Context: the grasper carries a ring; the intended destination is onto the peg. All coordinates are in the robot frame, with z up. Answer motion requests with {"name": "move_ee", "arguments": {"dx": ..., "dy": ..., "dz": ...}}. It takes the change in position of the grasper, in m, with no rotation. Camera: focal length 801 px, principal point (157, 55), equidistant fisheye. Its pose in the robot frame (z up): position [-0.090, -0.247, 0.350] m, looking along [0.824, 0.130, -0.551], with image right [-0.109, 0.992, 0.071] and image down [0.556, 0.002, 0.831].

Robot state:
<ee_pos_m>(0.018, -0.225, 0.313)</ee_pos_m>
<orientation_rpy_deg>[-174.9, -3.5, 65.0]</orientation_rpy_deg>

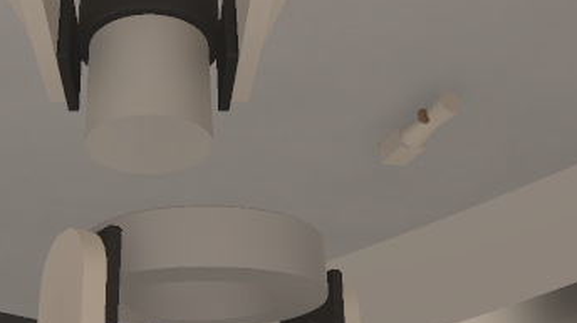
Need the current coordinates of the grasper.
(0.018, -0.225, 0.313)
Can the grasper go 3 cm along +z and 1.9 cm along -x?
{"name": "move_ee", "arguments": {"dx": -0.019, "dy": 0.000, "dz": 0.030}}
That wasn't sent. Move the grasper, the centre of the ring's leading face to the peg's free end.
{"name": "move_ee", "arguments": {"dx": 0.012, "dy": -0.005, "dz": -0.023}}
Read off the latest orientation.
[-174.9, -3.5, 65.0]
